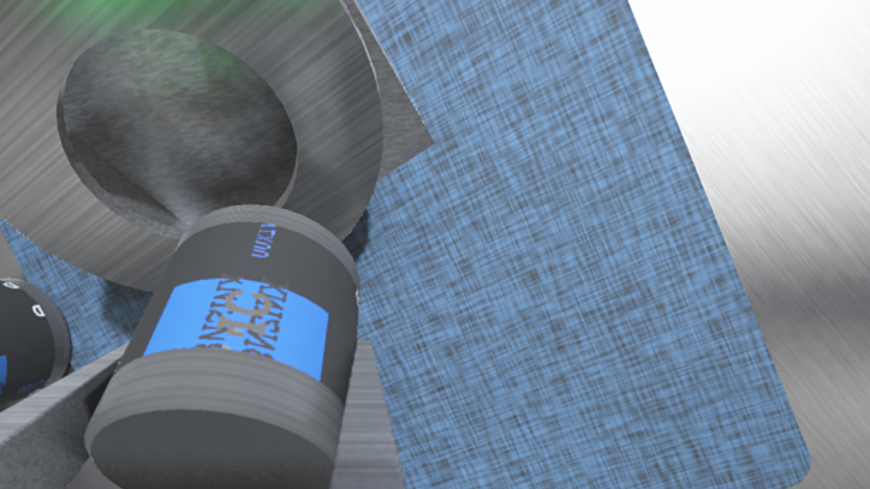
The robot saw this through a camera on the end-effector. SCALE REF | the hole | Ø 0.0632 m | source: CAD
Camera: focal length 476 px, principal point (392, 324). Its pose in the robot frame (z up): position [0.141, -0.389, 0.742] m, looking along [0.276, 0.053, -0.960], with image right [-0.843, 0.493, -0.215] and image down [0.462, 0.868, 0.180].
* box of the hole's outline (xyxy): [56, 29, 297, 241]
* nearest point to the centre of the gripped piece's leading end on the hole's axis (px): (180, 182)
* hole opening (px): (186, 153)

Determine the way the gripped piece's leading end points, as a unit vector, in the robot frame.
[-0.15, -0.60, -0.79]

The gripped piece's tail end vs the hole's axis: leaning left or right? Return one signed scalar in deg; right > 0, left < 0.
-10

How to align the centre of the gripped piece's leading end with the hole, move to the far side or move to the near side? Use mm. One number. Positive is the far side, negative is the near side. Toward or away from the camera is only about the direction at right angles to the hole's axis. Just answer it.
-30.3
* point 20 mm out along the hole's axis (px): (178, 190)
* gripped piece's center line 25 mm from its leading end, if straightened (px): (272, 334)
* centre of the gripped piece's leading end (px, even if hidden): (271, 278)
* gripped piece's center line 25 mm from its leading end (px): (256, 335)
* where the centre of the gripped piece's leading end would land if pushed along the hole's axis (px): (271, 248)

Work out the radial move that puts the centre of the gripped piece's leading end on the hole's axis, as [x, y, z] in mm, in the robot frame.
[-4.4, -29.5, 27.7]
